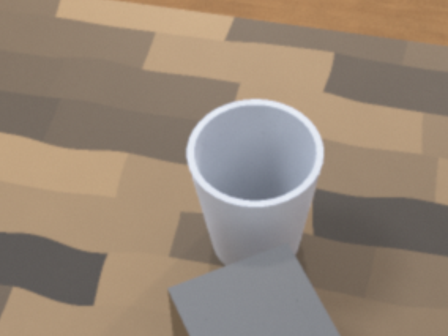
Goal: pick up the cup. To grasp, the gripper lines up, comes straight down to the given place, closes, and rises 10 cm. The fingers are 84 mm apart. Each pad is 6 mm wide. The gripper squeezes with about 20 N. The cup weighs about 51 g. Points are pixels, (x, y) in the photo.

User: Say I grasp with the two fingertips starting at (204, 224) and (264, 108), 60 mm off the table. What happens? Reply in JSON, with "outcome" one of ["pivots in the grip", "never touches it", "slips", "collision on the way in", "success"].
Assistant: {"outcome": "success"}
